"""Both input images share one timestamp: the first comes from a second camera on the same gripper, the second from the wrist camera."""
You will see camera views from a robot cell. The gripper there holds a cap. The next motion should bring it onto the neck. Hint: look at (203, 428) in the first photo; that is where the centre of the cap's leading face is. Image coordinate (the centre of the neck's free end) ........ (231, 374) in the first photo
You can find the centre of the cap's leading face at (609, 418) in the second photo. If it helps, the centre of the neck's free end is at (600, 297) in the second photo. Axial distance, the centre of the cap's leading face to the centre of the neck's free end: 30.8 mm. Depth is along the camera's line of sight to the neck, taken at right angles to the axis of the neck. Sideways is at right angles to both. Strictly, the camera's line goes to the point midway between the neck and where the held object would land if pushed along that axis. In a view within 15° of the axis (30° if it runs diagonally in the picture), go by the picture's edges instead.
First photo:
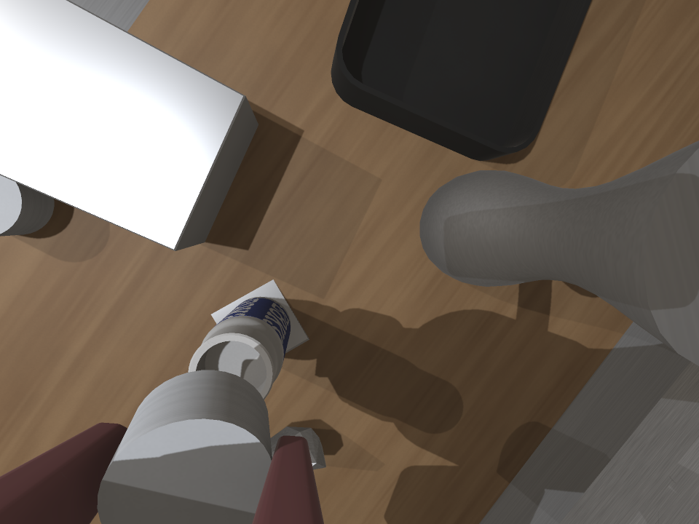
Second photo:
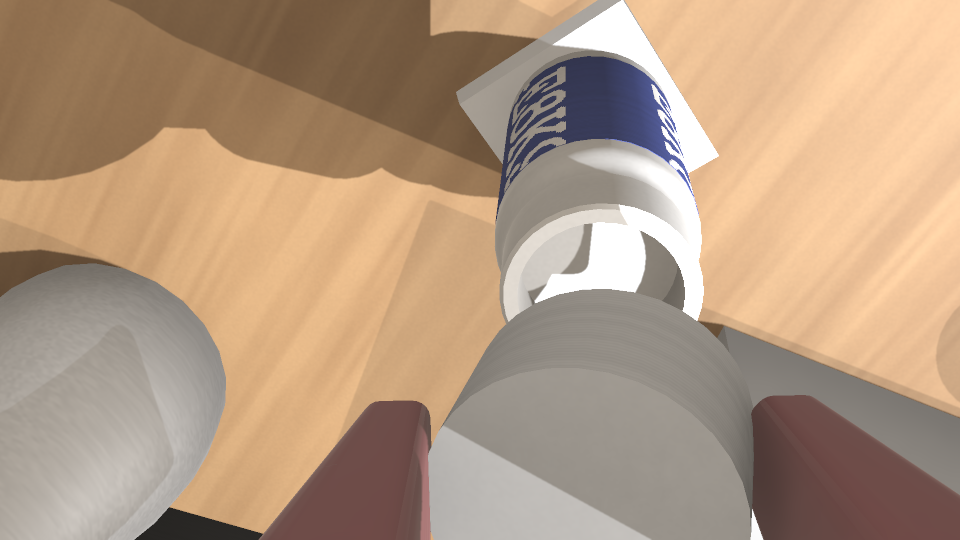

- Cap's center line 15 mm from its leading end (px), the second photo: (588, 489)
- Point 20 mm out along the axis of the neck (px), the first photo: (215, 402)
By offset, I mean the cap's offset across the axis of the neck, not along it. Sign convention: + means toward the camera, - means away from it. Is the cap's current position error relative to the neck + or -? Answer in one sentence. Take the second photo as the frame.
The error is +.
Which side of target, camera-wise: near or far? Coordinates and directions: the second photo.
Near.
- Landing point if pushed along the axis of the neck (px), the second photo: (600, 286)
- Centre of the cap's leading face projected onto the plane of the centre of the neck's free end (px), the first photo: (231, 379)
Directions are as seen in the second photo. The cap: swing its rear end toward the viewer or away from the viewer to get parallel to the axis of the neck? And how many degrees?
Away, 8°
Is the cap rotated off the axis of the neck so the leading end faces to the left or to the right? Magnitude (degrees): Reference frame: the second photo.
Right, 10°
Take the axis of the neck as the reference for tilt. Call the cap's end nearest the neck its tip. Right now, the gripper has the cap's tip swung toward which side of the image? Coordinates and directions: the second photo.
Right
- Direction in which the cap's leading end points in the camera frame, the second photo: [0.25, -0.37, 0.89]
